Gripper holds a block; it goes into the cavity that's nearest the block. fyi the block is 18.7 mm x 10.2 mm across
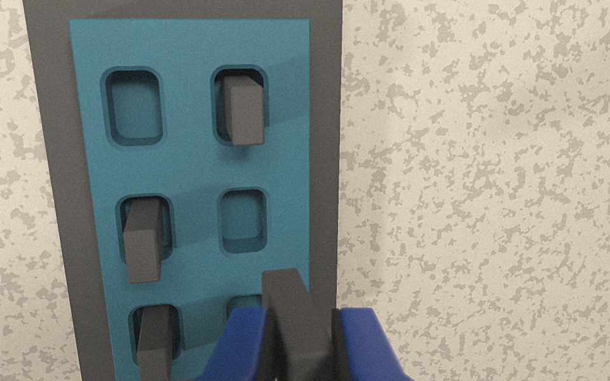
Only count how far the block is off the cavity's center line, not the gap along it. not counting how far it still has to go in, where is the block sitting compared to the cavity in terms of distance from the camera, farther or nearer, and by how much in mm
farther, 1.5 mm
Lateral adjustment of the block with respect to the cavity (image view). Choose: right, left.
Left
